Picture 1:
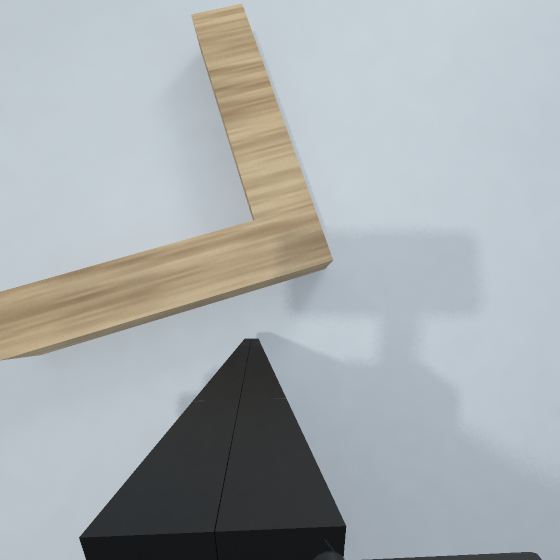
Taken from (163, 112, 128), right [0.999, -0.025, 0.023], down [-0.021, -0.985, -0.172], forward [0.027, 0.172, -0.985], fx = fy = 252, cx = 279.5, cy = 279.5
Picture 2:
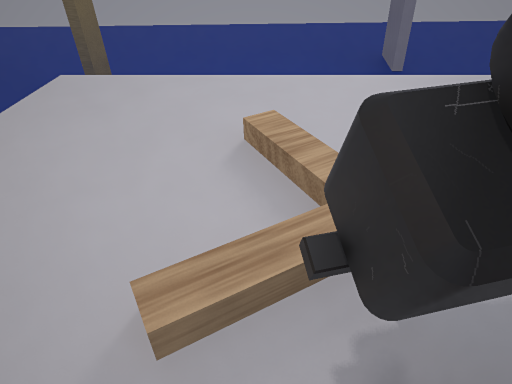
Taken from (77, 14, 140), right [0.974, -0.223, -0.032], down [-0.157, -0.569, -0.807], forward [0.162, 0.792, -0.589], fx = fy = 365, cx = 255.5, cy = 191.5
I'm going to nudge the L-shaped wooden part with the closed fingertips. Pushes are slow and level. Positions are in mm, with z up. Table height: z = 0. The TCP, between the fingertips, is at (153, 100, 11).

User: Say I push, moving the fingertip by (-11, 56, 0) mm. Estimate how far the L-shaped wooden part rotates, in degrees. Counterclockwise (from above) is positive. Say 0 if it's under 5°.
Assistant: 0

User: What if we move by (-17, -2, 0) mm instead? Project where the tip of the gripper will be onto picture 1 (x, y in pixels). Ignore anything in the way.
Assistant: (214, 358)
